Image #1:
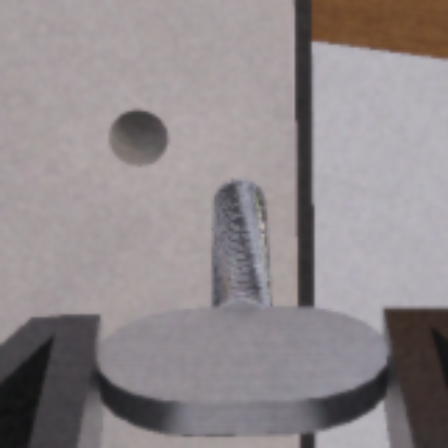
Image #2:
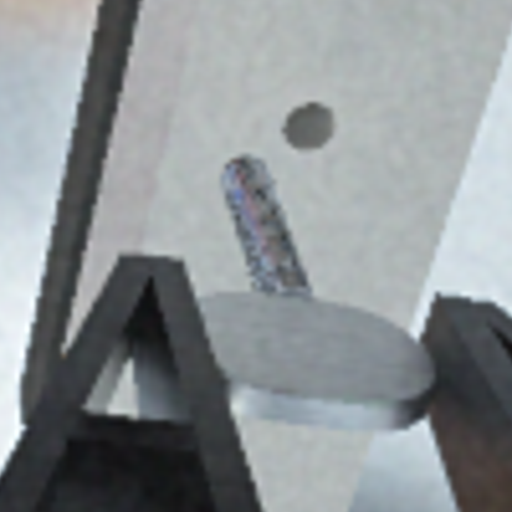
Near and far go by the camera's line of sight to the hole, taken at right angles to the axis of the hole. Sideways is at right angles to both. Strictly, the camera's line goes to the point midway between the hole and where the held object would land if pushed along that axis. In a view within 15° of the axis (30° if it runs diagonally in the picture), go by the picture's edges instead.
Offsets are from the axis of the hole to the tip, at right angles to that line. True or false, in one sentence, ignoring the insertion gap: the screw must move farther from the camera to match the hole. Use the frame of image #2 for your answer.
True, it must move farther from the camera.
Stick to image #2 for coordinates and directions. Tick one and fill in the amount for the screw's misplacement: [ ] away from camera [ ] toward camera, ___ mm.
Toward camera, 5.4 mm
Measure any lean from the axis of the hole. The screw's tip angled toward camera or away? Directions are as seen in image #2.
away
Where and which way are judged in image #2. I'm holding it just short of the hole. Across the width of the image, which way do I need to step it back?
To the right.
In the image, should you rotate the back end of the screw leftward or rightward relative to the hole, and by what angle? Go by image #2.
Rightward, 2°
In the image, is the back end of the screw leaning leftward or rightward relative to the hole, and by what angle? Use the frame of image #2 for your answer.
Leftward, 2°
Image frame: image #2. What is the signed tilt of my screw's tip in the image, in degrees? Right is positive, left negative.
2°
